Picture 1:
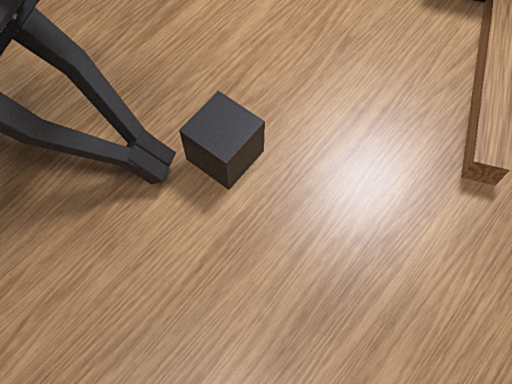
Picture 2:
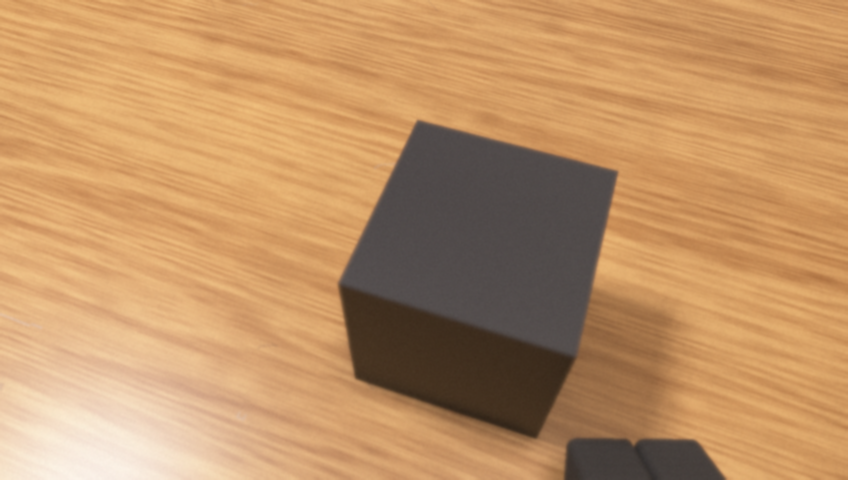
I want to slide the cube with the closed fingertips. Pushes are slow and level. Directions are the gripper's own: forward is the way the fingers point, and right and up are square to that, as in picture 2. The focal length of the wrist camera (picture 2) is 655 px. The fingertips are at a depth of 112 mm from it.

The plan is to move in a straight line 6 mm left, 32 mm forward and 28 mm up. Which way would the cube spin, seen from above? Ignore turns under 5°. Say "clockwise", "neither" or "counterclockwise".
counterclockwise
